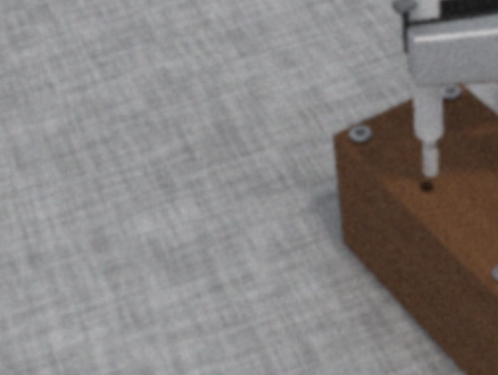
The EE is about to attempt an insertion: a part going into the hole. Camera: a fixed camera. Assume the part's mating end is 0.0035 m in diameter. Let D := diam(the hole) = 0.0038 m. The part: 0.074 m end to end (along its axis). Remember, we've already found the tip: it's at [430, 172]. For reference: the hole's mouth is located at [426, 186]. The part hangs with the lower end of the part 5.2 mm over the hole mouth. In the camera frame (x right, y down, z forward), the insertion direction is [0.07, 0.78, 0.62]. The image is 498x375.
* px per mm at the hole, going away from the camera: 2.7
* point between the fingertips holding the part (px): [405, 37]
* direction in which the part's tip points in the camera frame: [0.07, 0.78, 0.62]
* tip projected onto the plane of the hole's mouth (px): [431, 187]
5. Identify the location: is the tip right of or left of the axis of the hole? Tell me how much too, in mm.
right, 1 mm
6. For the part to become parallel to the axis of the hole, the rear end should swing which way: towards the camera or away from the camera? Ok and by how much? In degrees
0°
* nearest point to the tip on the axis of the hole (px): [425, 171]
